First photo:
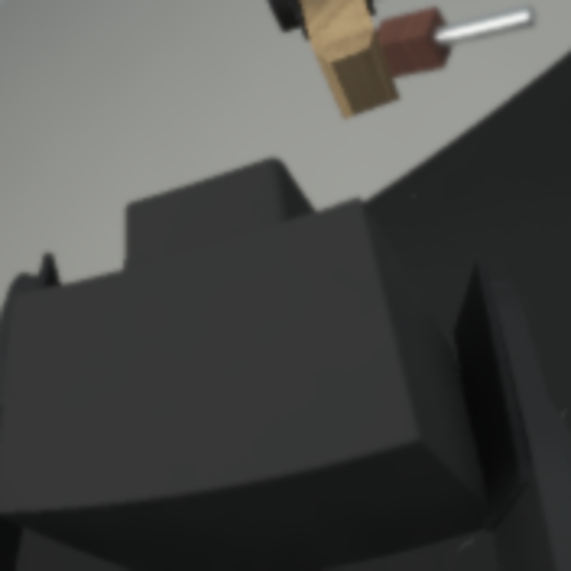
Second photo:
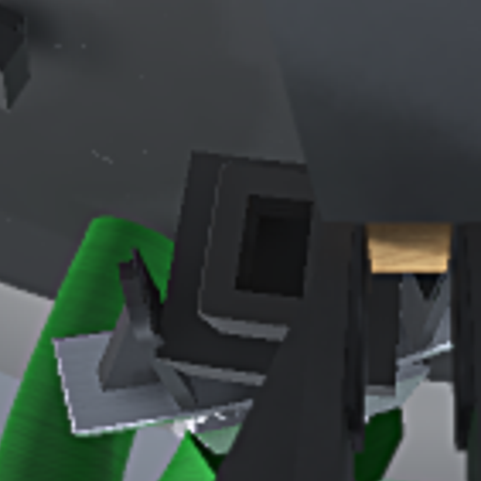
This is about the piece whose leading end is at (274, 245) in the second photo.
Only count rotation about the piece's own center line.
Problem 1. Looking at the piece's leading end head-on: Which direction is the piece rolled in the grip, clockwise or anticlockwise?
Clockwise

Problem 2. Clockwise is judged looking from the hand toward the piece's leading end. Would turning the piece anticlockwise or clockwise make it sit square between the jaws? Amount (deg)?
Clockwise, 23°

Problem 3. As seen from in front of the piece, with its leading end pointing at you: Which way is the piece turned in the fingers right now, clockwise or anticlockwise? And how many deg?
Clockwise, 23°
